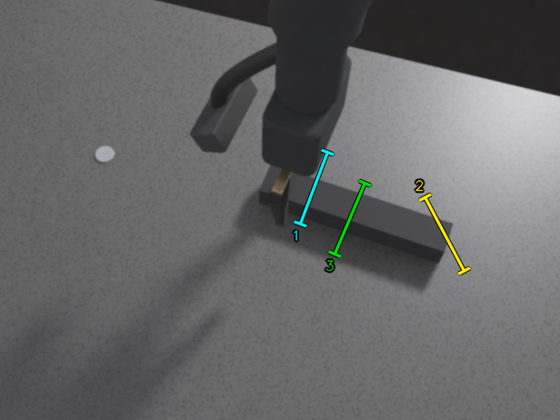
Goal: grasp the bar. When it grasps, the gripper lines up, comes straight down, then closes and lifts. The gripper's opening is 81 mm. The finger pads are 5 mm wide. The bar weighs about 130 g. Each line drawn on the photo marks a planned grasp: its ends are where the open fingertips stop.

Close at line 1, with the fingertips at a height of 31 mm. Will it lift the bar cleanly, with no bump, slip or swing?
No.
